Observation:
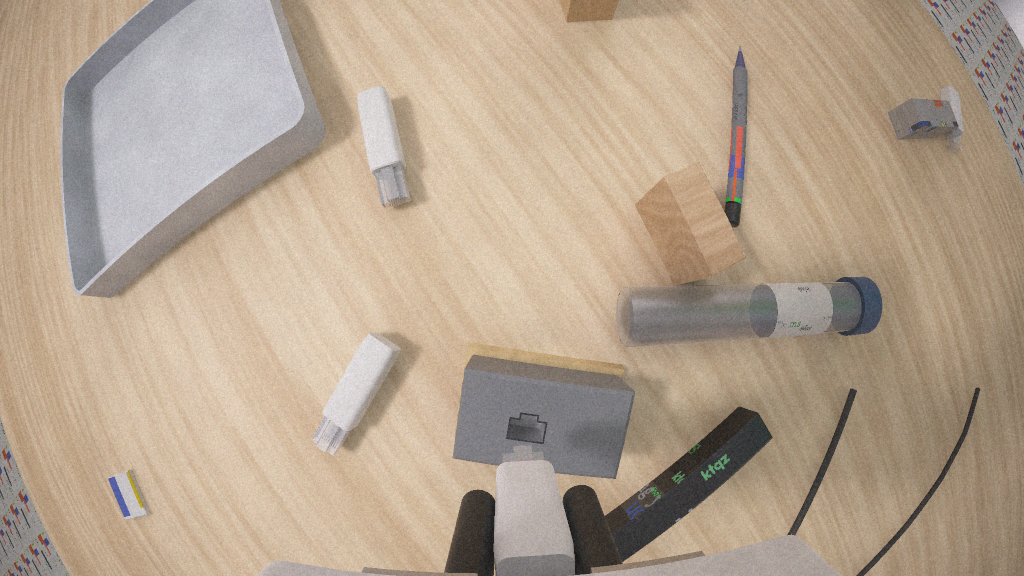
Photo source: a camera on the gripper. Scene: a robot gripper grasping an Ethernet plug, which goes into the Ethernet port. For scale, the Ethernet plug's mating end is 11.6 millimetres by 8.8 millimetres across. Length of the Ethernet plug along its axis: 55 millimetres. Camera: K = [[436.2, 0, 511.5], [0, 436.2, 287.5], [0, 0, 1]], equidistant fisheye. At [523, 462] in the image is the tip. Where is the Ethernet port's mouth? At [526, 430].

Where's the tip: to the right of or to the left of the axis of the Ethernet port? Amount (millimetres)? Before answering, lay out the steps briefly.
Tip at [523, 462], Ethernet port at [526, 430]
Gap along the axis ≈ 28.4 mm
Pushed straight in, it lands at [521, 430]
Its miss has a component of 5.0 px to the left
Scale that way ≈ 2.87 px/mm
Offset = 5.0 / 2.87 = 1.7 mm
So: Left, 1.7 mm
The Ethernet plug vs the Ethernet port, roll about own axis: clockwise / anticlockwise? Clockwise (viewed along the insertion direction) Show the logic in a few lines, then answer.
Across its tip, its midline runs from [502, 463] to [543, 461]
Matched to the Ethernet port, that would run from [503, 460] to [543, 465]
So it's rolled about 11° anticlockwise
So: Anticlockwise
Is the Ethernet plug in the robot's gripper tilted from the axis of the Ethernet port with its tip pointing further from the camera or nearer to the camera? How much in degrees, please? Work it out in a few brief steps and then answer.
If it were straight, the Ethernet plug would be seen about 24° from end-on
It's seen about 24° from end-on
Its tail end leans 24 - 24 = 0°
So: 0°
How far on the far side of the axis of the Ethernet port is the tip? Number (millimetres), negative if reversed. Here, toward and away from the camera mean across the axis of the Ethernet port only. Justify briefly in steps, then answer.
Tip at [523, 462], Ethernet port at [526, 430]
Gap along the axis ≈ 28.4 mm
Pushed straight in, it lands at [521, 430]
Its miss has a component of 0.7 px nearer to the camera
Scale that way ≈ 2.66 px/mm
Offset = 0.7 / 2.66 = 0.3 mm
So: -0.3
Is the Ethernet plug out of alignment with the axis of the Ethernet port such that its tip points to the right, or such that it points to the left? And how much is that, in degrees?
Left, 1°
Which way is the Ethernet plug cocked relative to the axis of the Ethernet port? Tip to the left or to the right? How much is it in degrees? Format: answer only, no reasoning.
Left, 1°
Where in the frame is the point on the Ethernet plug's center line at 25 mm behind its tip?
[527, 504]
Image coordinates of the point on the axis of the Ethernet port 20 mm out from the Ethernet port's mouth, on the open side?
[528, 452]
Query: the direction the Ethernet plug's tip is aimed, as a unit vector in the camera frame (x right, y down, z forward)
[-0.02, -0.02, 1.00]
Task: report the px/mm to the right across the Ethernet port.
2.9
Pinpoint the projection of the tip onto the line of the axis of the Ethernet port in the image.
[529, 463]
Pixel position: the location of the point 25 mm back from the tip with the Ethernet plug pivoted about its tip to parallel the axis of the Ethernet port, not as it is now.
[524, 504]
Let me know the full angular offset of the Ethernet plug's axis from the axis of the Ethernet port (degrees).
1°
